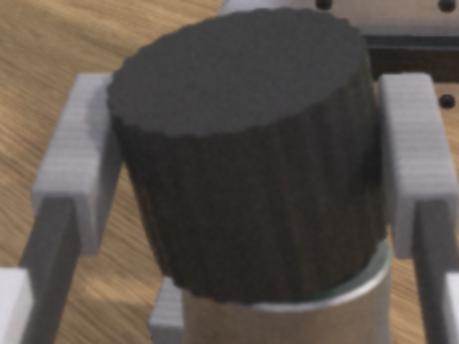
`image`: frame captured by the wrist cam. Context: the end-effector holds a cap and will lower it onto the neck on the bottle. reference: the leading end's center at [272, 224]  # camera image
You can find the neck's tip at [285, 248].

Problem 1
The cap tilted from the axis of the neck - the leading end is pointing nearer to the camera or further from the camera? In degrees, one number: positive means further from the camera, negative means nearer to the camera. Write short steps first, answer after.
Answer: If it were straight, the cap would be seen about 61° from end-on
It's seen about 54° from end-on
Its tail end leans 61 - 54 = 7° nearer to the camera, so its leading end points further from the camera
Answer: 7
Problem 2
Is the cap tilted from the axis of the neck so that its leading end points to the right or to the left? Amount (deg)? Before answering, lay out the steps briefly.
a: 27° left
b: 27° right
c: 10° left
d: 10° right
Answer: Leading end at [272, 224]
30 mm back along its center line: [236, 72]
If it were straight, that would be at [269, 59]
The difference has a component of 32.8 px to the left
At about 6.32 px/mm, that's 32.8 / 6.32 = 5.2 mm
Its tail end leans asin(5.2 / 30) = 10° that way, so its leading end points to the right
Answer: d
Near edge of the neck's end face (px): [286, 304]
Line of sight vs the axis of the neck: 60°
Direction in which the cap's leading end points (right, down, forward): [0.18, 0.91, 0.38]
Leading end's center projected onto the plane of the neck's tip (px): [272, 249]
